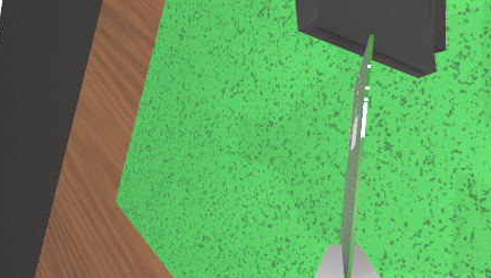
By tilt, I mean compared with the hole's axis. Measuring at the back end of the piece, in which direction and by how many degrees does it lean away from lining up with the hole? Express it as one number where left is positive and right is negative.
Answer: +12°
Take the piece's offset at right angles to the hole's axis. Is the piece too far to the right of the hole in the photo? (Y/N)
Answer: N
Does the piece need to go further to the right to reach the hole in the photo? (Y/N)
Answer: Y
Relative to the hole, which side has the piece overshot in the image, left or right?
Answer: Left
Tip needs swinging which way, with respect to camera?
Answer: Away from the camera.
